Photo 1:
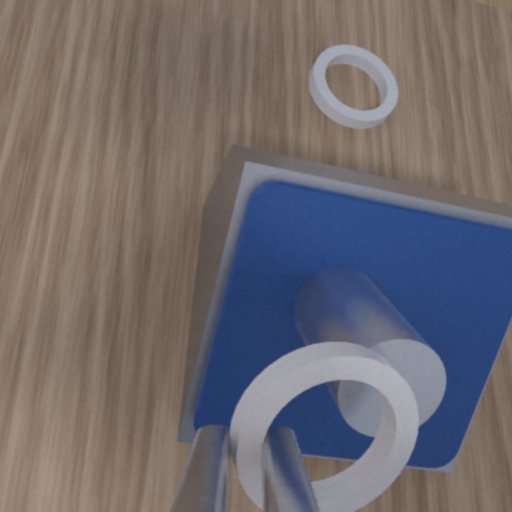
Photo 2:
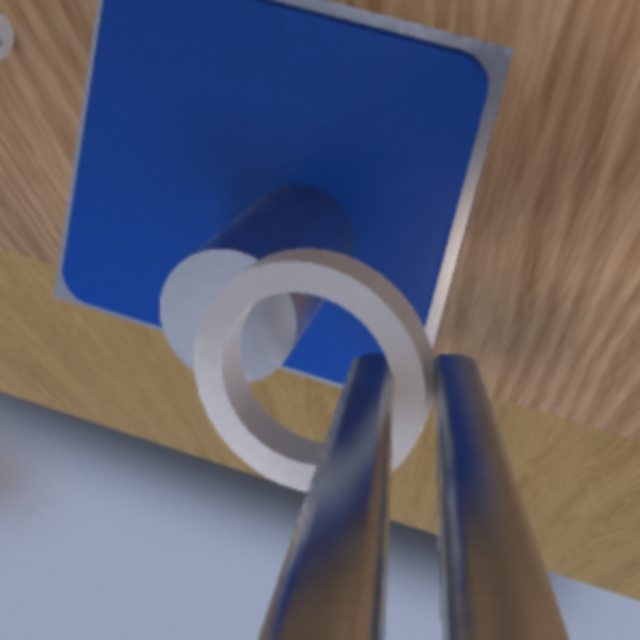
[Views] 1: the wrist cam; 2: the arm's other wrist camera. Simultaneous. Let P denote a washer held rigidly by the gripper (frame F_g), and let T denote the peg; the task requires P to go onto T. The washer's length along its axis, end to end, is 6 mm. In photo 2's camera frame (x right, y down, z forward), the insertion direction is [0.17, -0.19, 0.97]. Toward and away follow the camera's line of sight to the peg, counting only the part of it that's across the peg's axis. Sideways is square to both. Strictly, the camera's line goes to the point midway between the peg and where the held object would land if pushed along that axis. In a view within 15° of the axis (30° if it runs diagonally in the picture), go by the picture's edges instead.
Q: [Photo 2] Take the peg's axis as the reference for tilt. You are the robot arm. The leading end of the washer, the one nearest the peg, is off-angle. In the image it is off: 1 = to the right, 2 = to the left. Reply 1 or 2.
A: 1

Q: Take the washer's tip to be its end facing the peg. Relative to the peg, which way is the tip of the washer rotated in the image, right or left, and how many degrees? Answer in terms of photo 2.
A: Right, 5 degrees

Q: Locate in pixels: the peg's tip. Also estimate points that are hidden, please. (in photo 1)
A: (392, 389)

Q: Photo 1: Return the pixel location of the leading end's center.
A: (319, 424)

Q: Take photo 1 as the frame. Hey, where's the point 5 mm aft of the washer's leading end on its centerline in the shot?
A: (328, 439)

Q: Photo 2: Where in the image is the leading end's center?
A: (320, 361)

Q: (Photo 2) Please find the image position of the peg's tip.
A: (227, 317)

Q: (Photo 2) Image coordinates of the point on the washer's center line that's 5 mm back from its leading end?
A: (307, 376)

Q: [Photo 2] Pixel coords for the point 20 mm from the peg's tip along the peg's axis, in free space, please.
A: (176, 372)

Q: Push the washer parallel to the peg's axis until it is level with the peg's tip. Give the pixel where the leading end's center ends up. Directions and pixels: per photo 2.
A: (338, 330)

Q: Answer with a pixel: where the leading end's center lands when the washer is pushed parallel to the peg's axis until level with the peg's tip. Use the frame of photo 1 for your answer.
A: (305, 393)

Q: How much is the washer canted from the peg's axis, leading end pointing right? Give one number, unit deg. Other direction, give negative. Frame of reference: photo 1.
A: -5
